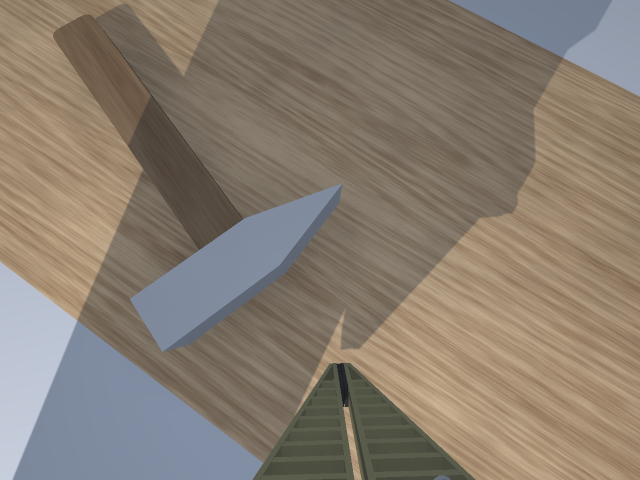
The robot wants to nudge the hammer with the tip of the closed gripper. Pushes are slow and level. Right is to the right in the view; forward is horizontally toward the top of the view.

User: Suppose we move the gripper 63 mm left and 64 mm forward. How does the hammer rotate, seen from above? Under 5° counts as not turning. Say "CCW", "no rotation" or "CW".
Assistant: no rotation
